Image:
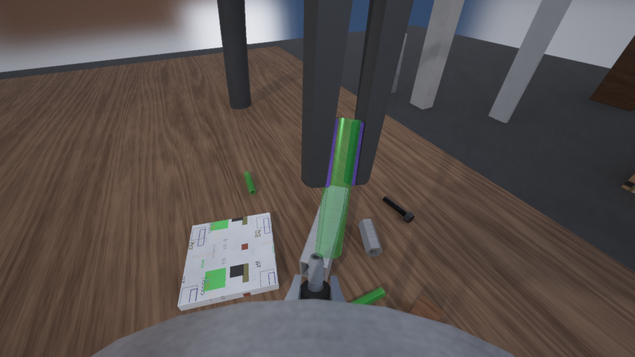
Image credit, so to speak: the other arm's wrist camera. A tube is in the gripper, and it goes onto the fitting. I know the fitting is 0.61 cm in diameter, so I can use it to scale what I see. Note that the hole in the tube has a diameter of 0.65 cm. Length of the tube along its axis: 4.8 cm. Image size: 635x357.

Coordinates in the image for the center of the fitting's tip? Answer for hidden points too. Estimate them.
[316, 256]
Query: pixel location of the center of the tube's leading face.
[327, 252]
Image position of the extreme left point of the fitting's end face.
[310, 256]
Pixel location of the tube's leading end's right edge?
[340, 253]
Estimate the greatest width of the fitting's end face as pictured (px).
13
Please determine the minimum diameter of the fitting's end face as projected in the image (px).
7
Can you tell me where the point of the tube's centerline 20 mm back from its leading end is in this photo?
[335, 200]
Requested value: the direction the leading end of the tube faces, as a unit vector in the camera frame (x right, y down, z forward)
[-0.12, 0.97, 0.22]
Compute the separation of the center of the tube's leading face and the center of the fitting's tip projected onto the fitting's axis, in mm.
2
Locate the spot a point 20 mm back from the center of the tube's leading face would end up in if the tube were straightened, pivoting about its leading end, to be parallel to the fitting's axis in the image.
[330, 200]
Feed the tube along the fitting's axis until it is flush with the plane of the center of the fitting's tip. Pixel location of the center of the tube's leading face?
[327, 257]
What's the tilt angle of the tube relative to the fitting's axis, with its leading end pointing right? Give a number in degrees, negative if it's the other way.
-5
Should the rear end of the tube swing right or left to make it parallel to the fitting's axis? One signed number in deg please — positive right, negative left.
-5
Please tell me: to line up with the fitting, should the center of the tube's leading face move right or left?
left
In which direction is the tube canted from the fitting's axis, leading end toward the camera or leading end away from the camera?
toward
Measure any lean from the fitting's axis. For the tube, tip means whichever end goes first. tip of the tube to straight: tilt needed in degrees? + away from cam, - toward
+3°
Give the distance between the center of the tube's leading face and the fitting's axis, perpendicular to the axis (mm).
4
